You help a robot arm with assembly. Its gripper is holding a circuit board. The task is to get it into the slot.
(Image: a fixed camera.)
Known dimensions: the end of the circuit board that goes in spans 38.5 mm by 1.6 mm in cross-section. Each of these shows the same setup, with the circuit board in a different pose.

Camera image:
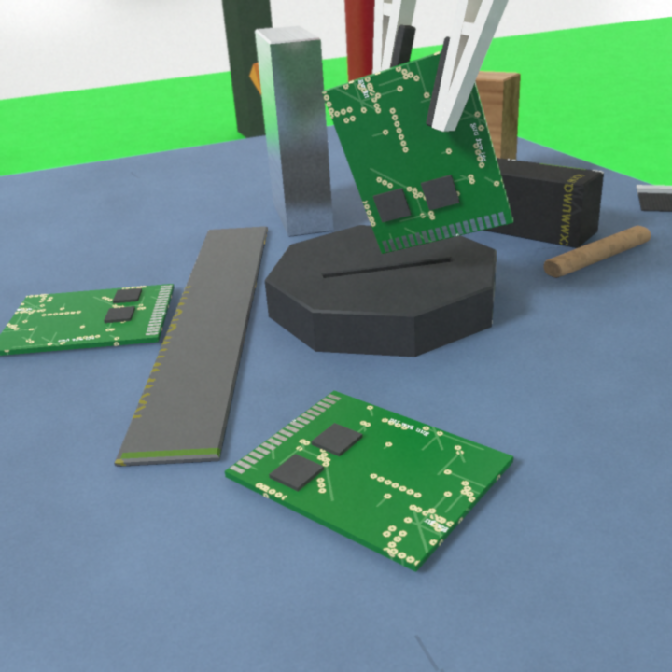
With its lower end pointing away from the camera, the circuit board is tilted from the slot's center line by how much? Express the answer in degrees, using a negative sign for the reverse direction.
2
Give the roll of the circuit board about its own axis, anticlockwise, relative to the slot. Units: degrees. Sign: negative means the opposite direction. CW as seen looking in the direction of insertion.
-24
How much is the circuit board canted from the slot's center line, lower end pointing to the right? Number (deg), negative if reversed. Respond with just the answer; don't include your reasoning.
17
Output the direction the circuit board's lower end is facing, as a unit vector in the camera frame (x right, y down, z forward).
[0.35, 0.82, 0.45]
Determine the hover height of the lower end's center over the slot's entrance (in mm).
12.0

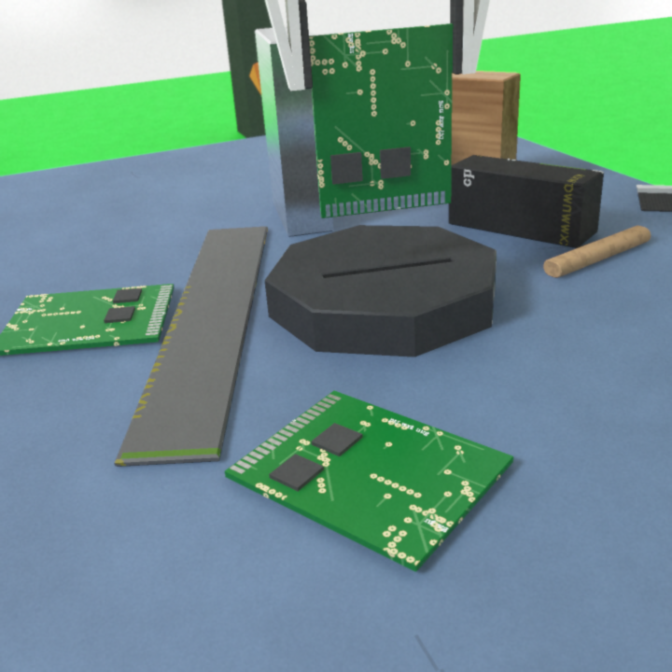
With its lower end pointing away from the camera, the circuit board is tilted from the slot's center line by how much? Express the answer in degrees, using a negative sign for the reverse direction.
0
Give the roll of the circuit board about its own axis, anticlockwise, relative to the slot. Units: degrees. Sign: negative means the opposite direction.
0
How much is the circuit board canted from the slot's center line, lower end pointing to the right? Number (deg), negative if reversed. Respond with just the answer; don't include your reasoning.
0
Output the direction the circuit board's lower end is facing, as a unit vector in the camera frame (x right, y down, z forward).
[0.06, 0.88, 0.47]
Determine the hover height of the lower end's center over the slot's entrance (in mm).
18.0

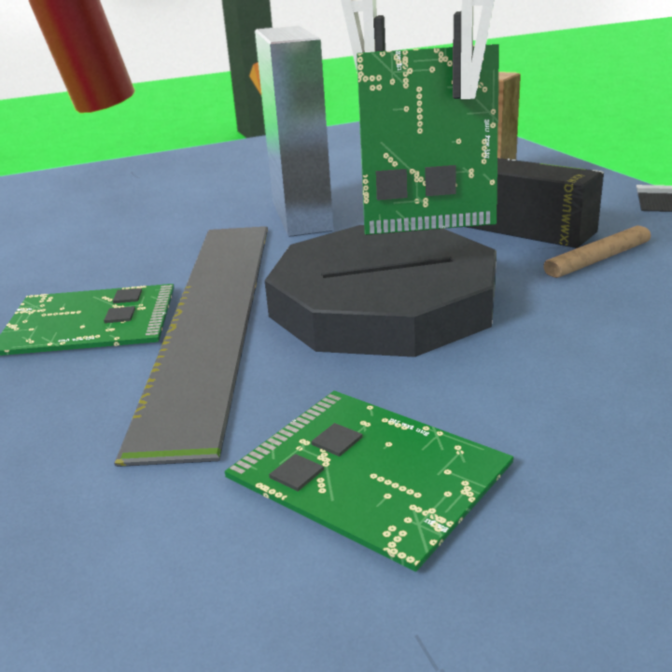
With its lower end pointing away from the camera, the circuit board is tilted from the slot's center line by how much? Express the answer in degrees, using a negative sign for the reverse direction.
-7
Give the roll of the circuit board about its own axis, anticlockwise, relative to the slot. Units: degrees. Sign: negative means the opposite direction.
-4
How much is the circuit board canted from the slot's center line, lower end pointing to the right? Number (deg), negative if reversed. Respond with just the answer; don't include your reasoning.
0
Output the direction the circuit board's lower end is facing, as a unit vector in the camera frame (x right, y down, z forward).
[0.06, 0.93, 0.36]
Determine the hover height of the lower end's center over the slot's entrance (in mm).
12.7

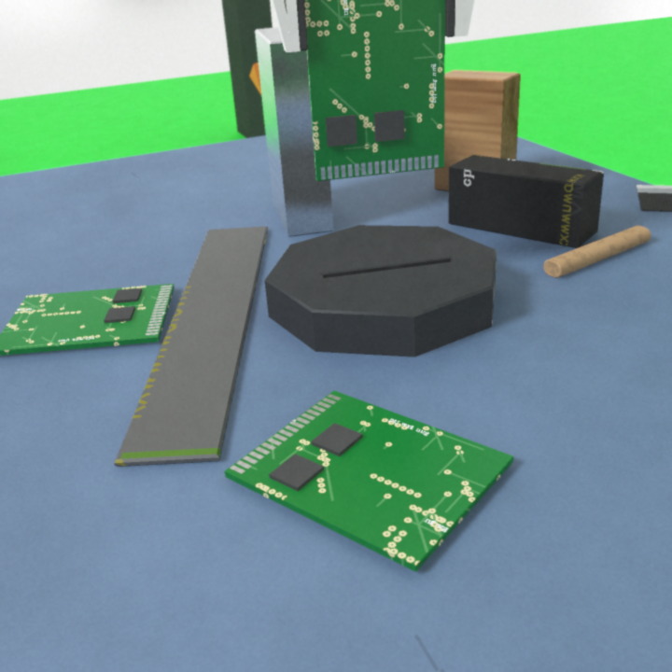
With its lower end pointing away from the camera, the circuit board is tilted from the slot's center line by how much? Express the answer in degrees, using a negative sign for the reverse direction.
-1
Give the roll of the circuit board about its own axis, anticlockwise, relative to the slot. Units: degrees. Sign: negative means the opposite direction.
0
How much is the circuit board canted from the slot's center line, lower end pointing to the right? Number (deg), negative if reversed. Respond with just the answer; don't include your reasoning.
0
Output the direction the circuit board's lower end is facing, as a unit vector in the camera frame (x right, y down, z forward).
[0.06, 0.88, 0.46]
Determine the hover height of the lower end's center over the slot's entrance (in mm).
26.4

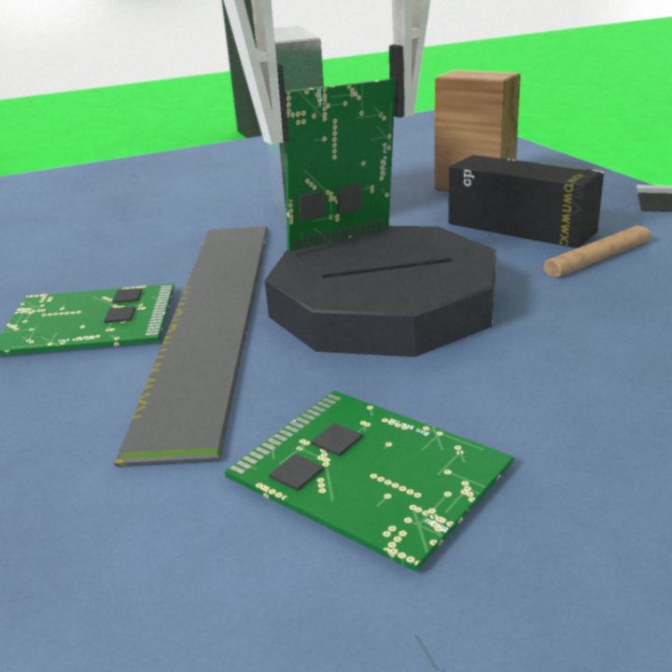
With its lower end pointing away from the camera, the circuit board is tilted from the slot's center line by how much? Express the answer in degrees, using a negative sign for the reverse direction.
1
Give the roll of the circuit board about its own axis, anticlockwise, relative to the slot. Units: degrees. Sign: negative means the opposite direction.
22
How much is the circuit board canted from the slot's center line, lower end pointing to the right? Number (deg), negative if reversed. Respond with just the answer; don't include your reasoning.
-4
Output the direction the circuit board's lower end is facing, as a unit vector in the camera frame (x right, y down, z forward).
[-0.01, 0.87, 0.49]
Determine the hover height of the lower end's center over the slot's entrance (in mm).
1.1

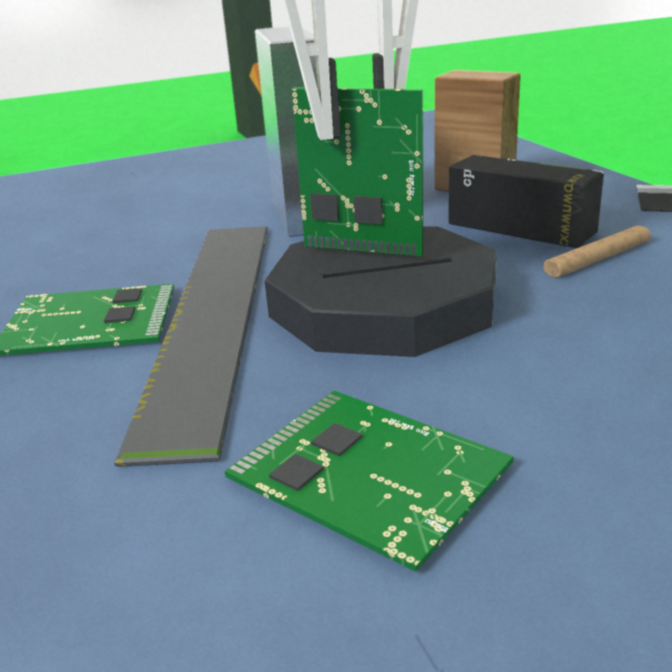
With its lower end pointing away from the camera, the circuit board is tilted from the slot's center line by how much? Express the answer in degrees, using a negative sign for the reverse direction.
1
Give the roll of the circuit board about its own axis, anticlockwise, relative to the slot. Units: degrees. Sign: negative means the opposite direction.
-30
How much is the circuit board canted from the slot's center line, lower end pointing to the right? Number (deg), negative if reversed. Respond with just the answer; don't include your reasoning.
0
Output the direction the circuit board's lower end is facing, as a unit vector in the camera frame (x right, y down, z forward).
[0.05, 0.87, 0.48]
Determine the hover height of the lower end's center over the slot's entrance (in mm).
1.9

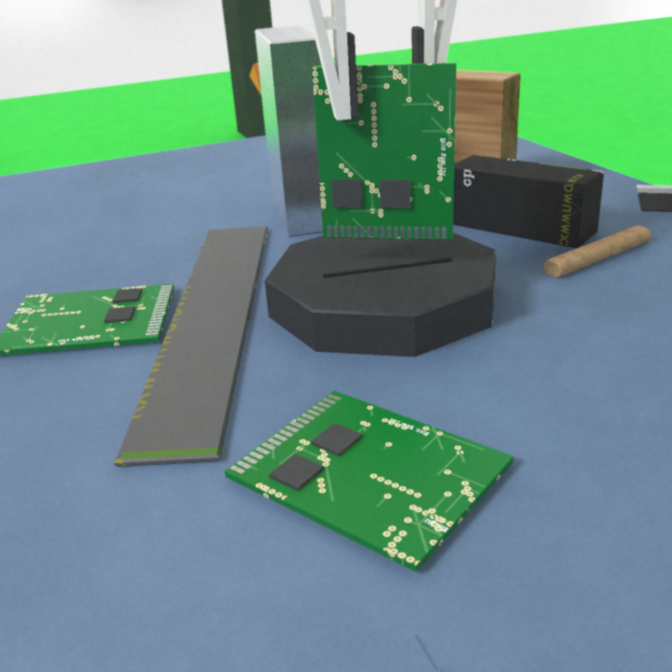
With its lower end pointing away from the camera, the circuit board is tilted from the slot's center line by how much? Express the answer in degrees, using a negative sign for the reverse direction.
0
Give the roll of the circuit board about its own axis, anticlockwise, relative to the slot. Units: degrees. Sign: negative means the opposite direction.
-21
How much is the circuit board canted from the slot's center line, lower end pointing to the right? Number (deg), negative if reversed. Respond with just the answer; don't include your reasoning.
0
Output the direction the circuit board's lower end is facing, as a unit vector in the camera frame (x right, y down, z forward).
[0.05, 0.88, 0.48]
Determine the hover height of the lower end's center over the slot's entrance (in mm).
9.3

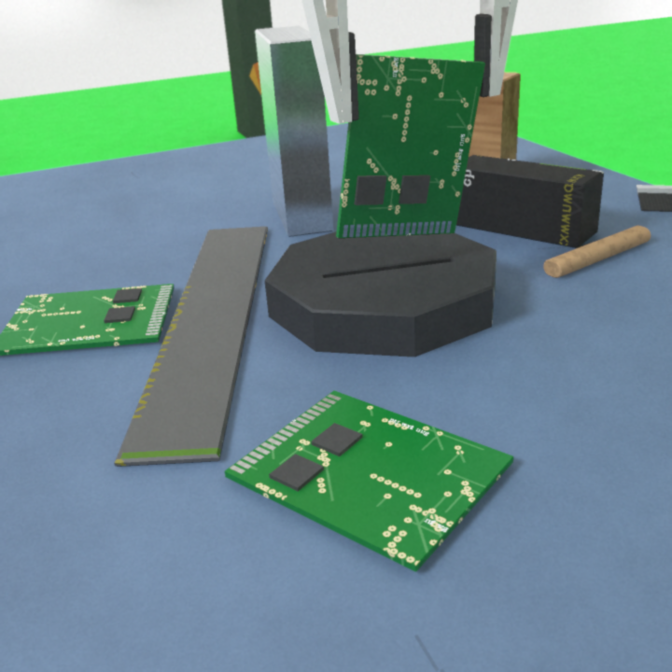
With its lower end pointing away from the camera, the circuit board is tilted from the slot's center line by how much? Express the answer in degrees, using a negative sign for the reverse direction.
-2
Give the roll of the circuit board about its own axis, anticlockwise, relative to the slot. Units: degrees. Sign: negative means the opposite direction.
13
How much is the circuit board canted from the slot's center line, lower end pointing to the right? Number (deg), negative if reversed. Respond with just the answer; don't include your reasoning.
-9
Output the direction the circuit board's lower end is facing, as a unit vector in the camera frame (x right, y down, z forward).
[-0.10, 0.89, 0.44]
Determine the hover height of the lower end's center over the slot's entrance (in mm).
11.1
